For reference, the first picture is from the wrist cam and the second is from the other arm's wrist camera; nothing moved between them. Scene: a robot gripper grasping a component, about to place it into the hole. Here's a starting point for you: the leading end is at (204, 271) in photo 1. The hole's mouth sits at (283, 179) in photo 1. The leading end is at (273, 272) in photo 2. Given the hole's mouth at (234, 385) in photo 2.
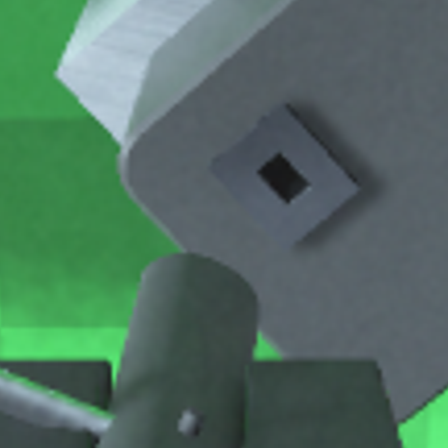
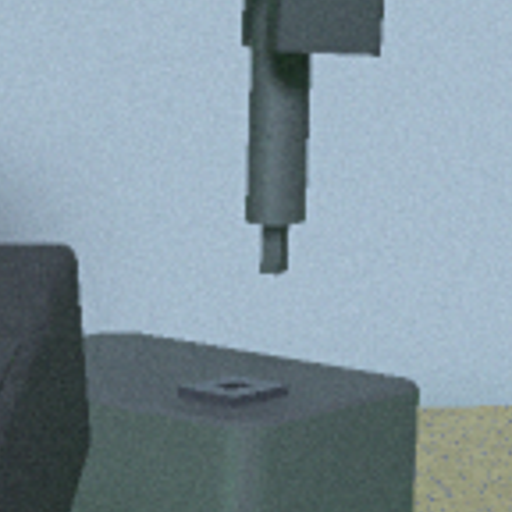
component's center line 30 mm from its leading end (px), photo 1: (178, 418)
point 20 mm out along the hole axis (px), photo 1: (279, 256)
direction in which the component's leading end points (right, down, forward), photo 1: [0.01, -0.41, 0.91]
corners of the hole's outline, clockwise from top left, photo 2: (214, 386), (236, 381), (253, 384), (231, 389)
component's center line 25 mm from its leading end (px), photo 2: (281, 58)
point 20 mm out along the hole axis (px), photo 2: (240, 219)
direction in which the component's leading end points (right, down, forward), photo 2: [-0.04, 1.00, 0.06]
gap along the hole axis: 14.5 mm
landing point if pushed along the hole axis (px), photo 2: (268, 395)
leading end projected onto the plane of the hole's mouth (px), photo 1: (213, 214)
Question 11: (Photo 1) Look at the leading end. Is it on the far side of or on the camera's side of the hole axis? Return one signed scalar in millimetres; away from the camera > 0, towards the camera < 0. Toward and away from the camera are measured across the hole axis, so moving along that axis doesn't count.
3.9
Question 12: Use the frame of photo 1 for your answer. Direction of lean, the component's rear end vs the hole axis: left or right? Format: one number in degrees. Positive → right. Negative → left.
0
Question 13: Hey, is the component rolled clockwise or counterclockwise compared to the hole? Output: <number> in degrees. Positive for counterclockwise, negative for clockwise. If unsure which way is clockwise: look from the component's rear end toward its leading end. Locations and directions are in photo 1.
25
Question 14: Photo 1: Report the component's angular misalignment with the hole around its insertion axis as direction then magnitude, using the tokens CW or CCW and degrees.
CCW 25
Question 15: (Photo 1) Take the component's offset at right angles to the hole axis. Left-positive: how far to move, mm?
-5.7 mm
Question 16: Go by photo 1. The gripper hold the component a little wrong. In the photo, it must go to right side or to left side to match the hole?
Right side
